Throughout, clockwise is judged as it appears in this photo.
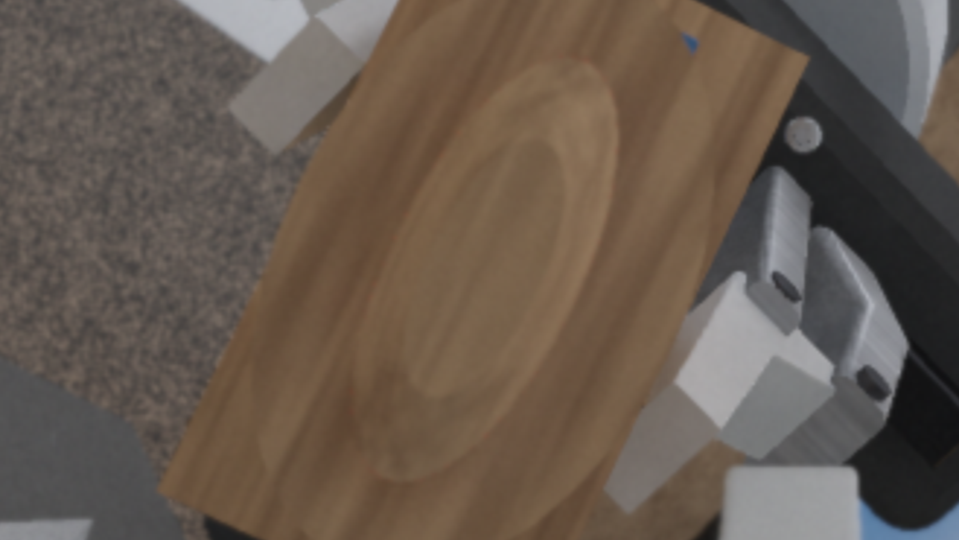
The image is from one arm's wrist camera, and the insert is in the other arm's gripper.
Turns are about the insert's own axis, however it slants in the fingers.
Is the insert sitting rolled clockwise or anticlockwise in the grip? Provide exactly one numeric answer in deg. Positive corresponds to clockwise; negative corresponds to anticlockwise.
-20
